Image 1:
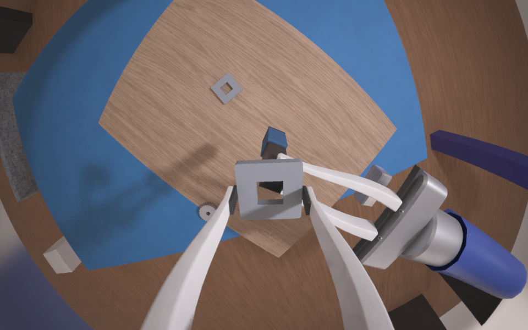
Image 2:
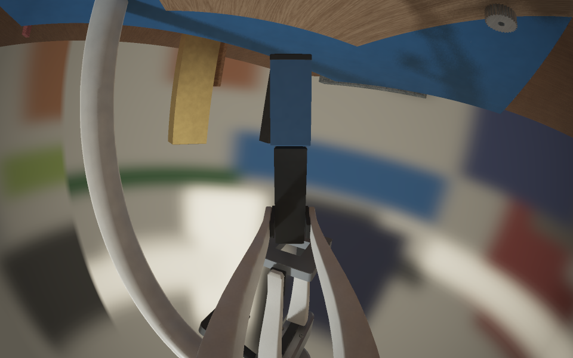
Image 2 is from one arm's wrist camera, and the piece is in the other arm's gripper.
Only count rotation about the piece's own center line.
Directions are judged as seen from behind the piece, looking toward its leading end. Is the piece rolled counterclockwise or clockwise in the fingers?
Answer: Counterclockwise

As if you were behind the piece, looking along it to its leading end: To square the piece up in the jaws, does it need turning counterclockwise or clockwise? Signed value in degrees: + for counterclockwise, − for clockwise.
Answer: -2

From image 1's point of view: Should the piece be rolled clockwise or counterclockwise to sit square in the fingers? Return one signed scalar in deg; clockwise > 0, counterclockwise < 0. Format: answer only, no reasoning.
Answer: 2
